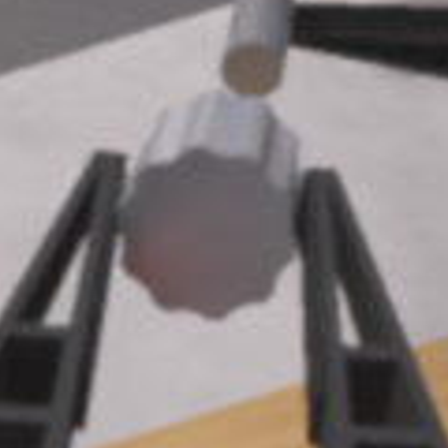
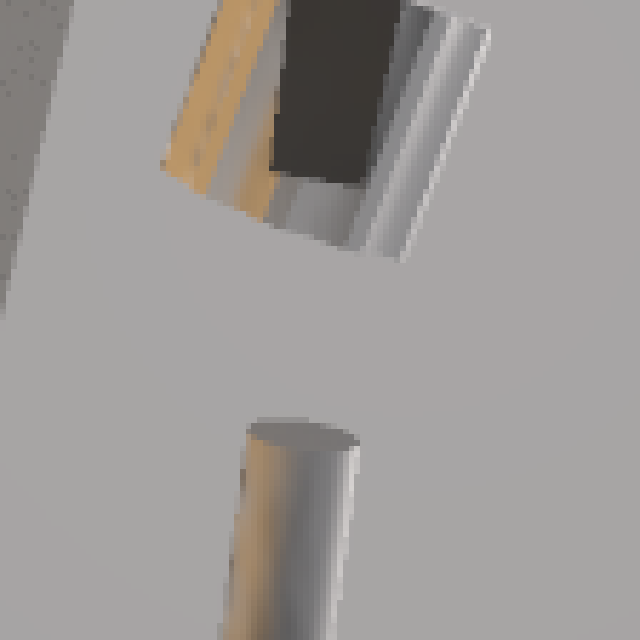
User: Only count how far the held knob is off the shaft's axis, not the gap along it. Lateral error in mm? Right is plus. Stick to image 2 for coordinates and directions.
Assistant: -3.5 mm
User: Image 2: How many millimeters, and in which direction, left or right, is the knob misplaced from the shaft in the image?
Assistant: 3.5 mm, left
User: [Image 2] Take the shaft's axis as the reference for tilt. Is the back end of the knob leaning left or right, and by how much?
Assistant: Right, 12.9°
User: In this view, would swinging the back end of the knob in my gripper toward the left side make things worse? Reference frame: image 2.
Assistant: No
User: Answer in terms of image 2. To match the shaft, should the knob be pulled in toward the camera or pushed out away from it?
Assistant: Pulled in
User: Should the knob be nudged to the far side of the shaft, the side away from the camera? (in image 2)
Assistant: No
